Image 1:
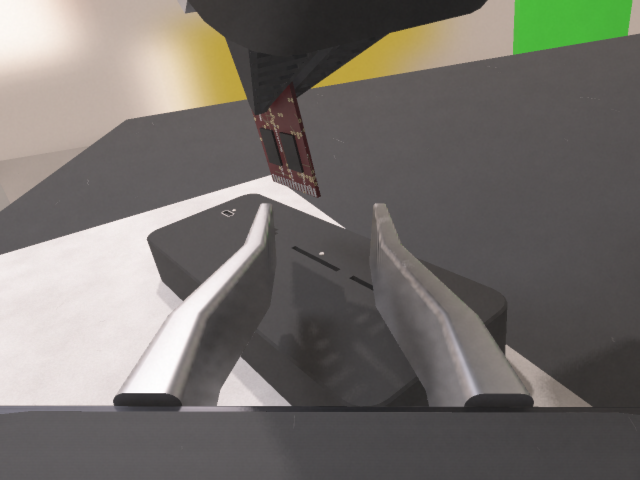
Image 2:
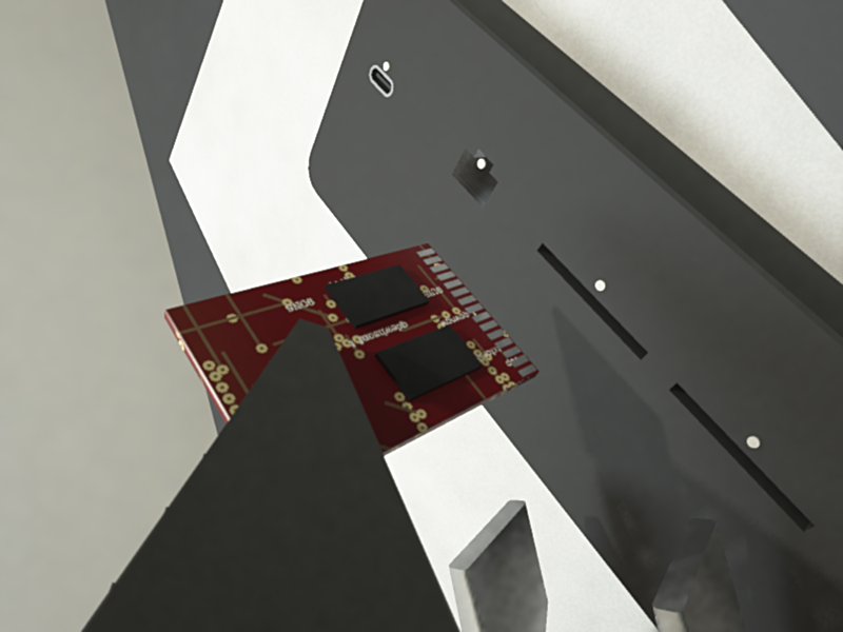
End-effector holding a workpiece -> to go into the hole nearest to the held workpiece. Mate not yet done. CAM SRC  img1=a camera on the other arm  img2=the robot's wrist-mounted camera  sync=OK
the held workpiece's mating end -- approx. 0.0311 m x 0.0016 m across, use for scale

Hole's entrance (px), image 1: [314, 257]
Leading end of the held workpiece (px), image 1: [295, 188]
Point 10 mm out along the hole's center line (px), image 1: [310, 237]
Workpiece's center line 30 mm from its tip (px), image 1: [275, 116]
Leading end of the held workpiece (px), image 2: [479, 306]
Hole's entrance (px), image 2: [589, 298]
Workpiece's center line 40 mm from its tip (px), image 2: [270, 383]
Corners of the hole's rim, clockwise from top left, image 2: [542, 242], [648, 352], [640, 360], [536, 250]
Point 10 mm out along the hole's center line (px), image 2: [562, 307]
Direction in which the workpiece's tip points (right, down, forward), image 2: [0.73, -0.27, 0.62]
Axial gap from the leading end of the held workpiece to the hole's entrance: 3.0 cm
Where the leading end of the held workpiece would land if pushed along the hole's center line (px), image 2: [573, 280]
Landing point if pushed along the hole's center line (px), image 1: [307, 254]
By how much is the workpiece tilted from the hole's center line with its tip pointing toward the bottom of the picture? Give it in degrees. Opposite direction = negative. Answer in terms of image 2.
-4
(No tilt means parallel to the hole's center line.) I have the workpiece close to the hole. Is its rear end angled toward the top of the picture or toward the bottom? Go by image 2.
Bottom
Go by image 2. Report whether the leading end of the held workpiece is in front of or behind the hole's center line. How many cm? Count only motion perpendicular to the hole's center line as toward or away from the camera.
Behind, 0.2 cm
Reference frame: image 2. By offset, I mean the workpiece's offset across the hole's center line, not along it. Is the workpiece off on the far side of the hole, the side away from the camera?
Yes
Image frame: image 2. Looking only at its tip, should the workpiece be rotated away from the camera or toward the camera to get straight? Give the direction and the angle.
Away from the camera, 5°
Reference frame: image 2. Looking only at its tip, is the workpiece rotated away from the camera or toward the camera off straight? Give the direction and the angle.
Toward the camera, 5°
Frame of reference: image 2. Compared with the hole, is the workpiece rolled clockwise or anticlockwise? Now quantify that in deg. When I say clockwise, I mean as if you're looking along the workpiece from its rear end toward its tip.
0°
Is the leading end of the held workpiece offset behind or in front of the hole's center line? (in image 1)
Behind
